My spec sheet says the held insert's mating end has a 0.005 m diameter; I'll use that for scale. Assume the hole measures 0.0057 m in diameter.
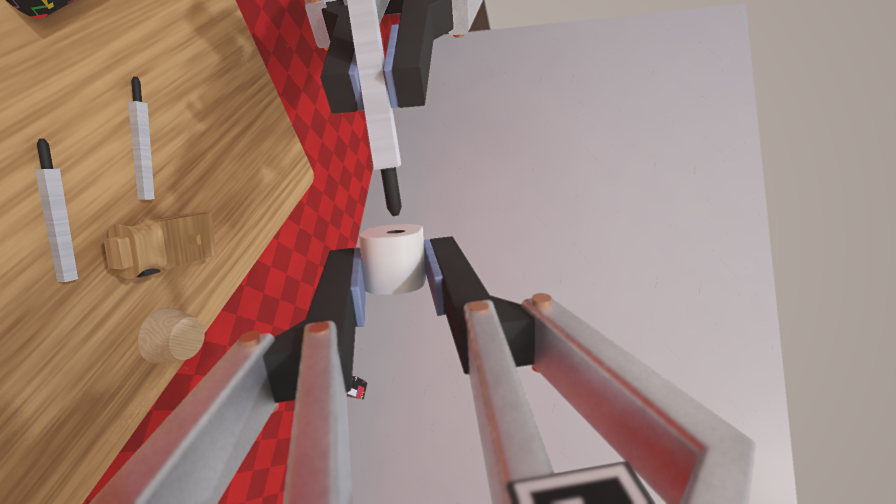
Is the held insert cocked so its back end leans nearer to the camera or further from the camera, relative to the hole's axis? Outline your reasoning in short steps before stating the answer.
If it were straight, the held insert would be seen about 82° from end-on
It's seen about 79° from end-on
Its back end leans 82 - 79 = 3° nearer to the camera, so its tip points further from the camera
=> Nearer
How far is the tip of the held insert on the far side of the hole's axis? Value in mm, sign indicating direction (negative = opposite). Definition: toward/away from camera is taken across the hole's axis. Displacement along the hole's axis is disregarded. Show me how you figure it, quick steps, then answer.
Tip at (395, 215), hole at (395, 231)
Gap along the axis ≈ 4.9 mm
Pushed straight in, it lands at (396, 229)
Its miss has a component of 1.8 px further from the camera
Scale that way ≈ 0.52 px/mm
Offset = 1.8 / 0.52 = 3.5 mm
=> +3.5
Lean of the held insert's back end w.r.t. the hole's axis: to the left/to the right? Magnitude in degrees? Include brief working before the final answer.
Tip at (395, 215)
50 mm back along its center line: (370, 55)
If it were straight, that would be at (382, 55)
The difference has a component of 12.5 px to the left
At about 3.28 px/mm, that's 12.5 / 3.28 = 3.8 mm
Its back end leans asin(3.8 / 50) = 4° that way, so its tip points to the right
=> Left, 4 deg
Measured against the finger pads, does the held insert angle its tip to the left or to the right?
Right
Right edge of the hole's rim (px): (404, 231)
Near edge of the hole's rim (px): (396, 233)
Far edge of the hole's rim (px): (395, 230)
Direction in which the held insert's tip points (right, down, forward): [0.13, 0.96, 0.26]
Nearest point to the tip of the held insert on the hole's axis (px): (394, 216)
